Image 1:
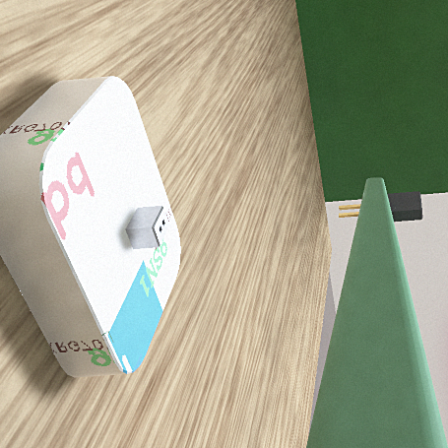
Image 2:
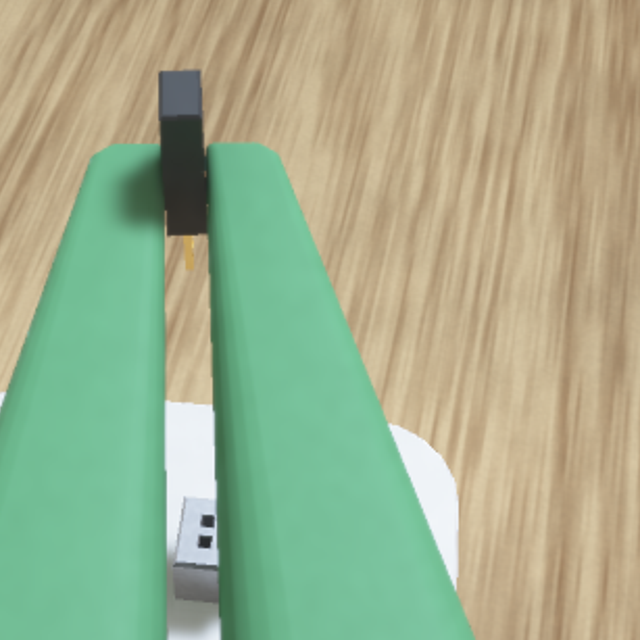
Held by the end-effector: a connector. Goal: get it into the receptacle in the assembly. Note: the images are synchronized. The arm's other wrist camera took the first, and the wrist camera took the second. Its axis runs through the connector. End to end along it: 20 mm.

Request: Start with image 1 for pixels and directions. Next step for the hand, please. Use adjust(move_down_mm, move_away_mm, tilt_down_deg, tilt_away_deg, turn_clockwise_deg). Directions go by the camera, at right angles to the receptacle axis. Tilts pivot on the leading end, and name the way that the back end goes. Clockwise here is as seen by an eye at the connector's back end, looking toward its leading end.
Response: adjust(0.1, 0.0, 0, 0, 9)
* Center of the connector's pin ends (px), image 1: (338, 211)
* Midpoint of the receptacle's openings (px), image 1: (162, 226)
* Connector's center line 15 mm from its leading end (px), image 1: (401, 206)
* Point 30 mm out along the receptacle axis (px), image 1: (284, 216)
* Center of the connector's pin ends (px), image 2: (189, 255)
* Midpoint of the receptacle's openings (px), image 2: (206, 531)
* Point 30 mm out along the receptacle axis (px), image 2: (196, 351)
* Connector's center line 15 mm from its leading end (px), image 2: (182, 135)
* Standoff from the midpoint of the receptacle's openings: 43.3 mm
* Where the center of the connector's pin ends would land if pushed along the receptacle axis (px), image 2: (205, 530)
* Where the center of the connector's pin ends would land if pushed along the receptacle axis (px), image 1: (162, 225)
